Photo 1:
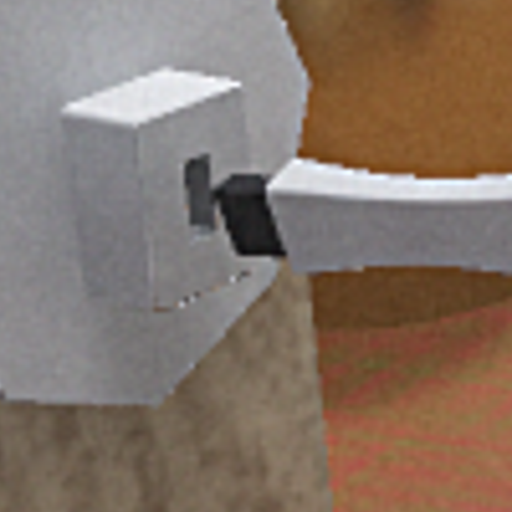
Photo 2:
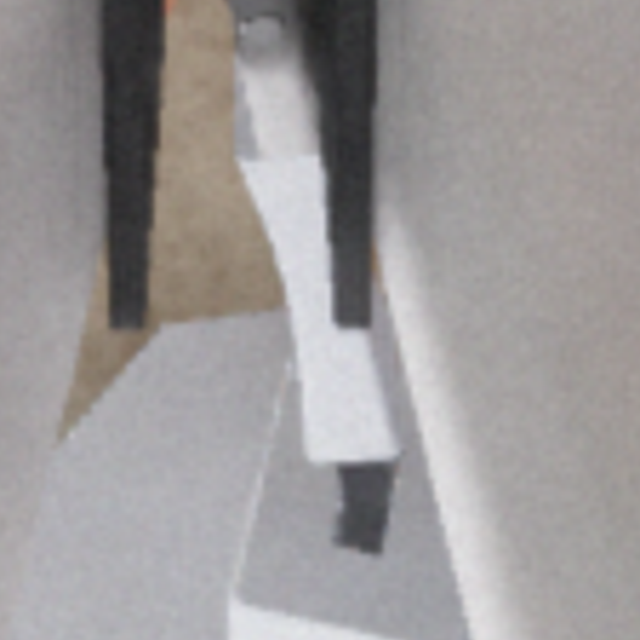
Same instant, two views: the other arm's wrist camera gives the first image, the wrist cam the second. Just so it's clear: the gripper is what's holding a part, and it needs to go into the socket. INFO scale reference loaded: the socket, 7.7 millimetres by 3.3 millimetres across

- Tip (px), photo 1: (231, 215)
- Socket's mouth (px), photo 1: (200, 197)
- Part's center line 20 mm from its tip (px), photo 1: (403, 221)
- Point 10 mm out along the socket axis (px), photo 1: (276, 213)
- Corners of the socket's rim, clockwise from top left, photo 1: (183, 164), (208, 153), (217, 230), (193, 241)
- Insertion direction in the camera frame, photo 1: [-0.74, -0.21, 0.64]
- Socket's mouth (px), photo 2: (366, 495)
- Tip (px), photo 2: (362, 446)
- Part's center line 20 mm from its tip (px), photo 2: (329, 280)
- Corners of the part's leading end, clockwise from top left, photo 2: (339, 397), (380, 394), (387, 497), (344, 500)
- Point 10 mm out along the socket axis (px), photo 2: (373, 410)
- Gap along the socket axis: 3.3 mm
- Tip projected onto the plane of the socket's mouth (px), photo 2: (360, 473)
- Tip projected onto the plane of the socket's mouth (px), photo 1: (207, 210)
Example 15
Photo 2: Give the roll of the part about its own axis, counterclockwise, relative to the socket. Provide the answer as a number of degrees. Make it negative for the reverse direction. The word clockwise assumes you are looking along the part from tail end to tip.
14
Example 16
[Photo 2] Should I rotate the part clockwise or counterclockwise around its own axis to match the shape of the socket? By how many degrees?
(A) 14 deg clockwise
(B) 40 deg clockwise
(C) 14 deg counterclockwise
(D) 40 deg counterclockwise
A
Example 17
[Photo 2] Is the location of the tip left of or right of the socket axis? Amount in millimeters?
0.5 mm left
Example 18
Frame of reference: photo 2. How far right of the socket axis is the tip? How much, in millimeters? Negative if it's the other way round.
-0.5
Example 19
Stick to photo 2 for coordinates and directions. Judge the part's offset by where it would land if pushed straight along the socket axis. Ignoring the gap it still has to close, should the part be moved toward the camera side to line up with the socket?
Yes
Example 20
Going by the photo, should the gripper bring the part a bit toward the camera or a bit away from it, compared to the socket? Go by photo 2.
A bit toward the camera, 1.5 mm.
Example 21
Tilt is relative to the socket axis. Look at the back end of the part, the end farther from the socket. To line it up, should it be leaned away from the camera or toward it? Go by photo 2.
Away
